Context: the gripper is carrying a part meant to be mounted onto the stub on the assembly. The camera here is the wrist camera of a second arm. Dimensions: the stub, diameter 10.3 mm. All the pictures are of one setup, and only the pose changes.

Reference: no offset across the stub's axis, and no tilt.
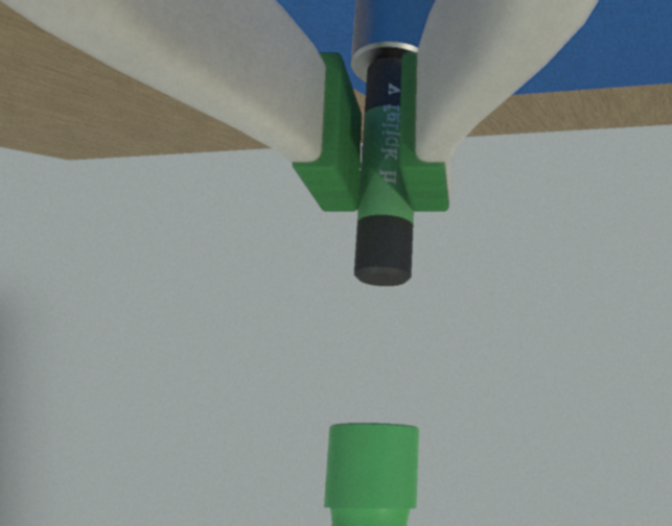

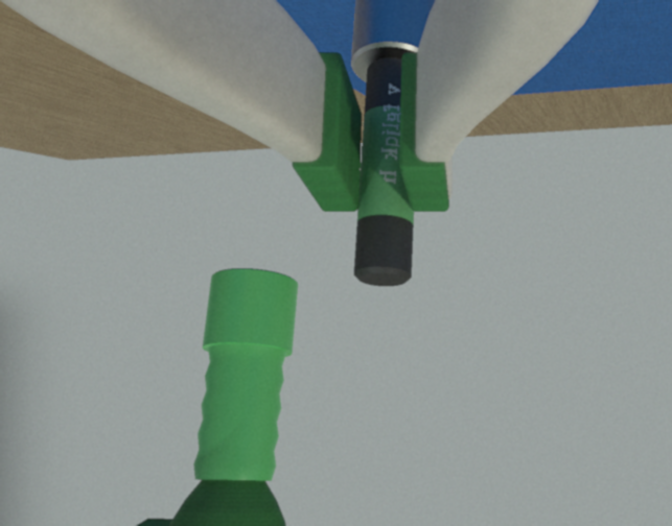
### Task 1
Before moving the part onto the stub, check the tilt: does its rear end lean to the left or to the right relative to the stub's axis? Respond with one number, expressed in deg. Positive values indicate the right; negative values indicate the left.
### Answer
0.0
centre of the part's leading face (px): (255,280)
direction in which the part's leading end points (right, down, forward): [0.01, -0.95, 0.30]

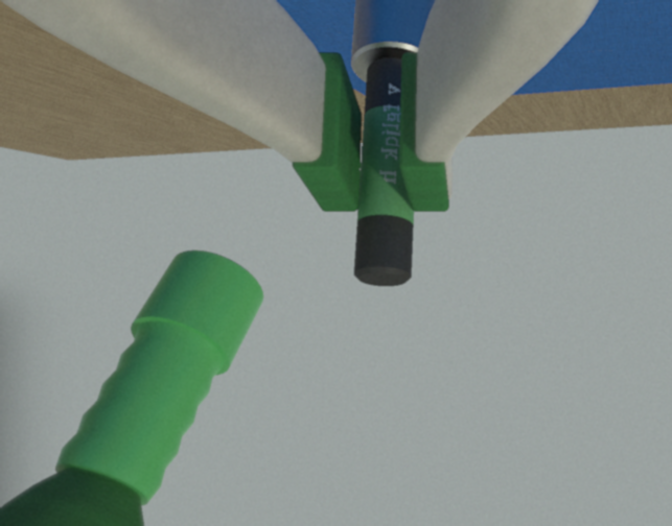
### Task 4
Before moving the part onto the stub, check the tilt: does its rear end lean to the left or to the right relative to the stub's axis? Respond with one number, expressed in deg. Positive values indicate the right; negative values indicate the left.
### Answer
-16.6
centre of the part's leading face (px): (218,280)
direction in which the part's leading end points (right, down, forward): [0.21, -0.75, 0.62]

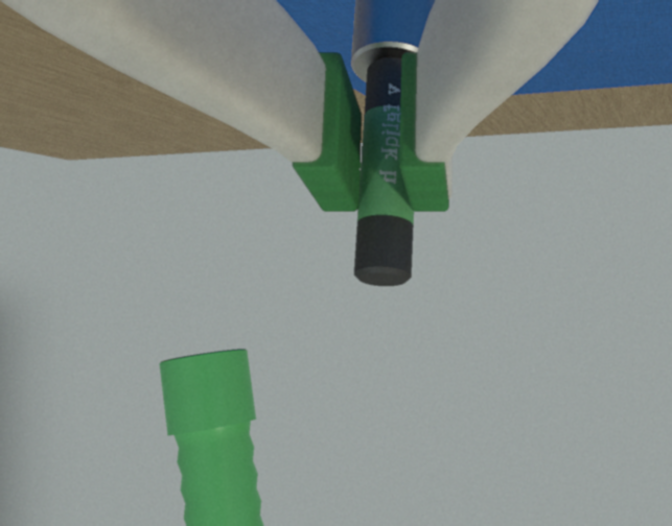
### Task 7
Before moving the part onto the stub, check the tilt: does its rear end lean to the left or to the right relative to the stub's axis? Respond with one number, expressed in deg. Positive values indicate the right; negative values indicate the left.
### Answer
12.7
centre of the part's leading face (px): (204,355)
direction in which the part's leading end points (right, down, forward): [-0.17, -0.98, 0.12]

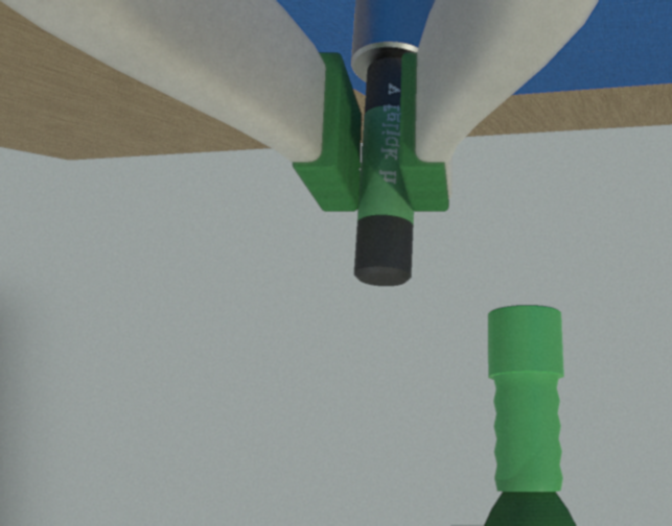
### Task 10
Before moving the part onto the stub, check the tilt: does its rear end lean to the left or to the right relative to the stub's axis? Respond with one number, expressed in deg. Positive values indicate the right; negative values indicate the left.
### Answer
0.9
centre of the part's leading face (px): (524,313)
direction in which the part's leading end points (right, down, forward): [0.00, -0.96, 0.29]

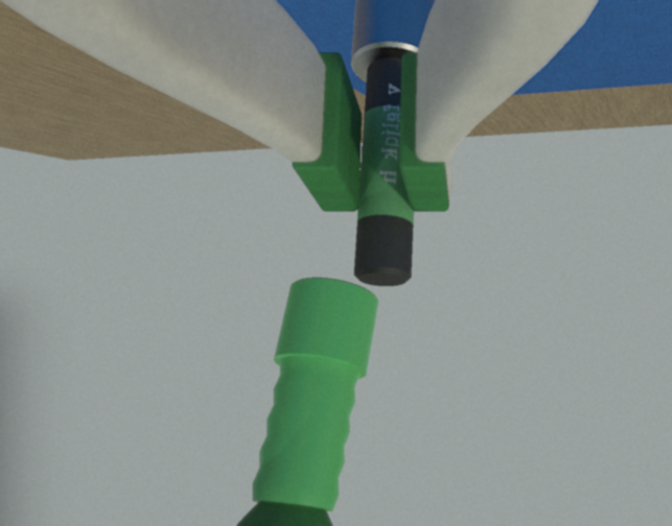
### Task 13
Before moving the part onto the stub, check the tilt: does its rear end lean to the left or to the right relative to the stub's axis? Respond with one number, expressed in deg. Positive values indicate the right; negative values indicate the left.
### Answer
-6.4
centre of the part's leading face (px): (335,294)
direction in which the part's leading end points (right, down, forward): [0.11, -0.91, 0.39]
